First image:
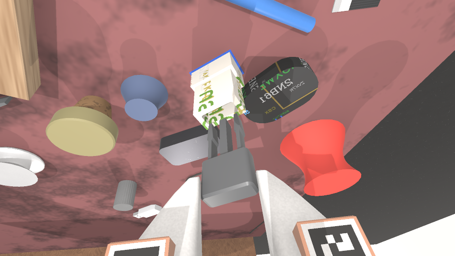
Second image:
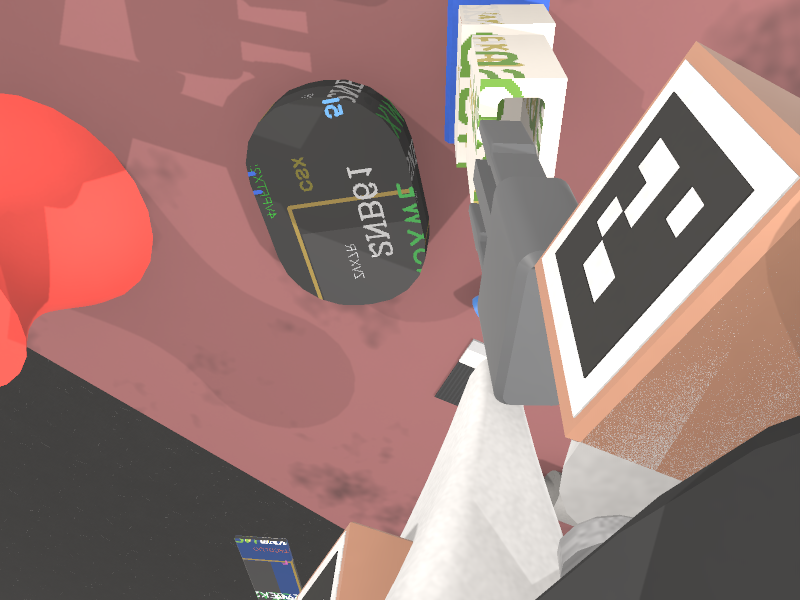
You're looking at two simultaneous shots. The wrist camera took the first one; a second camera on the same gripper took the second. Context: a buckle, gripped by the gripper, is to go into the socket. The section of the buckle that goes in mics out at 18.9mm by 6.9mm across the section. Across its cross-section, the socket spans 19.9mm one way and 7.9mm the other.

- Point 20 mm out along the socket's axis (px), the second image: [531, 209]
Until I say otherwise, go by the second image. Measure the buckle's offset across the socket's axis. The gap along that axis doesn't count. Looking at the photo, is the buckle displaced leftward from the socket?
Yes
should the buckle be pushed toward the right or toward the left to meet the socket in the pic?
toward the right
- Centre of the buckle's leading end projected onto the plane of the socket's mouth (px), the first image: [224, 117]
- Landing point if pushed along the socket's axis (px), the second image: [492, 158]
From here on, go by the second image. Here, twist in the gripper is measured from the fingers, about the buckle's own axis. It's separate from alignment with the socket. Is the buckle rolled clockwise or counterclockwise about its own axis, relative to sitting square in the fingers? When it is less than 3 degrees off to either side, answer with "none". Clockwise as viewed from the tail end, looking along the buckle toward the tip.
Counterclockwise
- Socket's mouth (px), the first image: [219, 113]
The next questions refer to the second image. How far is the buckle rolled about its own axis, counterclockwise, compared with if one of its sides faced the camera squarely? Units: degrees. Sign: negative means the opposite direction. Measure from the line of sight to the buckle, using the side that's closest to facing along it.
-24
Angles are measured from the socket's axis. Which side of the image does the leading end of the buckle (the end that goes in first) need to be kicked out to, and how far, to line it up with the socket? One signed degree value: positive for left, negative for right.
-3°
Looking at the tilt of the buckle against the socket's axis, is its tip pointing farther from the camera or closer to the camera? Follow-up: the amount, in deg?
Closer, 1 degree
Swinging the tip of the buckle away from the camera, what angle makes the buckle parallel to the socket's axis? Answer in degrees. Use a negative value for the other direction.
1
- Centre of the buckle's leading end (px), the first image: [225, 123]
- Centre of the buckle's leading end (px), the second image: [494, 168]
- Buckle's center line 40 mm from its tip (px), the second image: [539, 312]
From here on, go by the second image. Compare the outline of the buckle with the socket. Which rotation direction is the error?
Clockwise
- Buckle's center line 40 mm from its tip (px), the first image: [228, 185]
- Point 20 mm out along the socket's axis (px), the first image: [221, 140]
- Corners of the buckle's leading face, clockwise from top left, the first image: [208, 124], [236, 112], [241, 121], [214, 132]
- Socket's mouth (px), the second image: [516, 153]
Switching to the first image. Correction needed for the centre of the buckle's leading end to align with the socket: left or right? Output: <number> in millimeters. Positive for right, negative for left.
-2.6
